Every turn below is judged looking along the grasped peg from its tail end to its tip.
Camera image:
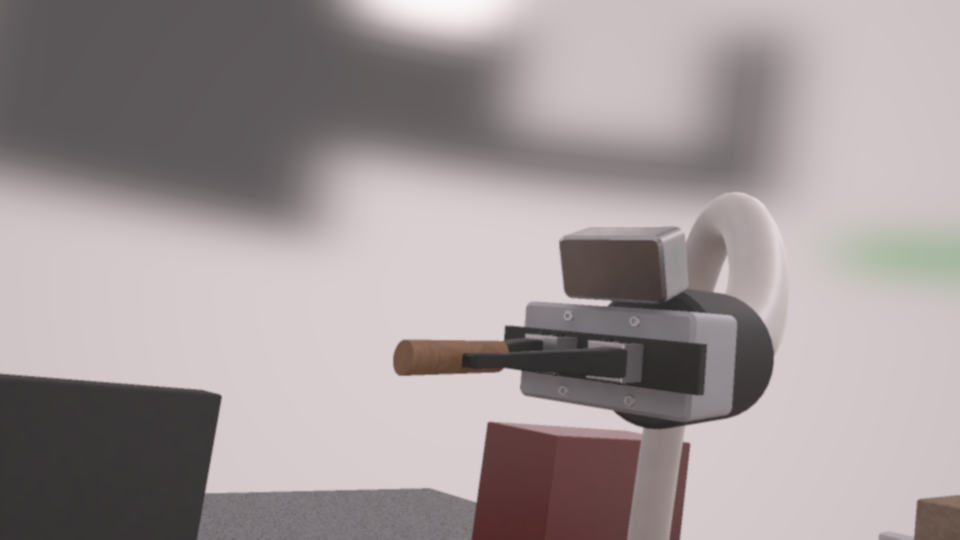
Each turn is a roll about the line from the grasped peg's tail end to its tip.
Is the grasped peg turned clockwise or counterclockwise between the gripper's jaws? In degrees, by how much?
counterclockwise, 15 degrees
